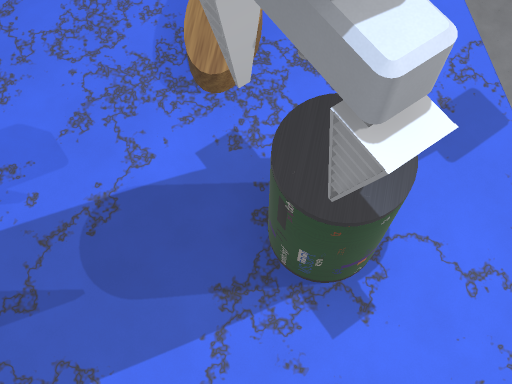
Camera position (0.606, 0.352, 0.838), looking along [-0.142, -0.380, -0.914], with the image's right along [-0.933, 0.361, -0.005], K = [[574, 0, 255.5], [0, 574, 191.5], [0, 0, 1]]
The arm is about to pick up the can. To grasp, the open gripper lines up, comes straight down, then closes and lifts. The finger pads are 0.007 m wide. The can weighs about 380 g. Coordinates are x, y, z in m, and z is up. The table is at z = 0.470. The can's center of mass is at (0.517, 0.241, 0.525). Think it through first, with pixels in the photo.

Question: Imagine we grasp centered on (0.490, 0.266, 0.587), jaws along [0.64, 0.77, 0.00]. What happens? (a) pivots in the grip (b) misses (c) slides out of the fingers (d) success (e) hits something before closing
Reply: Open fingertips: (402, 237) and (432, 112)
Their height above the table: 0.117 m
Way in: clear.
Between the pads: nothing. They close 0.007 m short of it.
Answer: b
